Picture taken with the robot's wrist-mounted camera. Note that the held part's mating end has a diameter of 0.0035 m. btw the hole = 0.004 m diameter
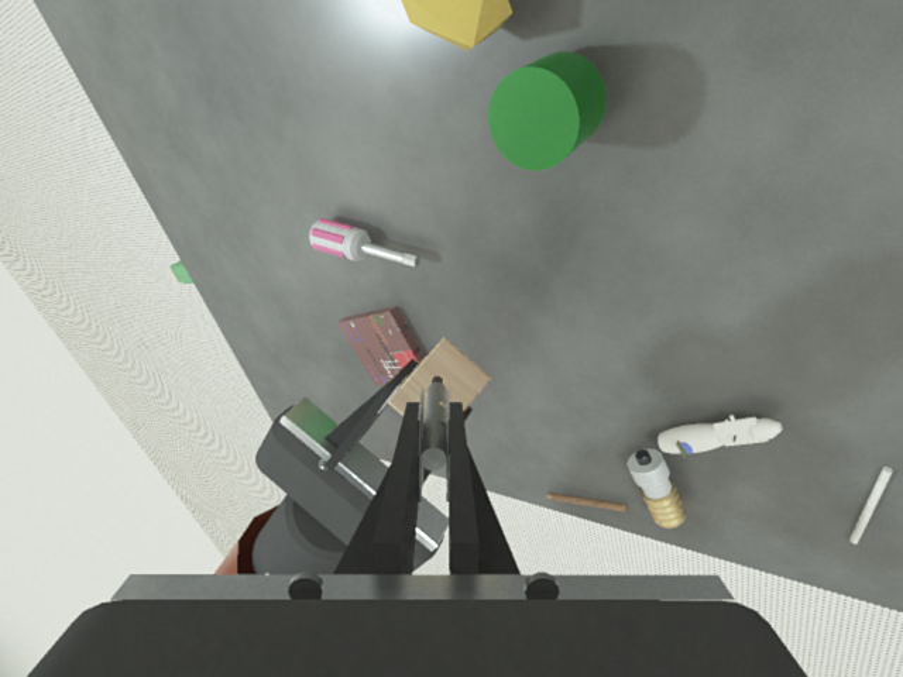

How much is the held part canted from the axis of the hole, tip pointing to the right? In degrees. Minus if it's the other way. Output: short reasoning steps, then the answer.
Tip at [437, 382]
50 mm back along its center line: [433, 458]
If it were straight, that would be at [435, 392]
The difference has a component of 2.2 px to the left
At about 4.07 px/mm, that's 2.2 / 4.07 = 0.5 mm
Its rear end leans asin(0.5 / 50) = 1° that way, so its tip points to the right
Final answer: 1
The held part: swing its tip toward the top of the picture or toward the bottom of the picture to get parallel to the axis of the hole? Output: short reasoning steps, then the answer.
Tip at [437, 382]
50 mm back along its center line: [433, 458]
If it were straight, that would be at [435, 392]
The difference has a component of 67.2 px toward the bottom of the picture
At about 4.09 px/mm, that's 67.2 / 4.09 = 16.4 mm
Its rear end leans asin(16.4 / 50) = 19° that way, so its tip points toward the top of the picture
Final answer: down
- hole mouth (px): [437, 381]
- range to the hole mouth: 18.7 cm
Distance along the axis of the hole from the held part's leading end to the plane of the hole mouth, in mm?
Unclear when looking along the axis: roughly 0 to 13 mm. A side view would settle it.
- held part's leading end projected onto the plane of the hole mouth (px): [437, 381]
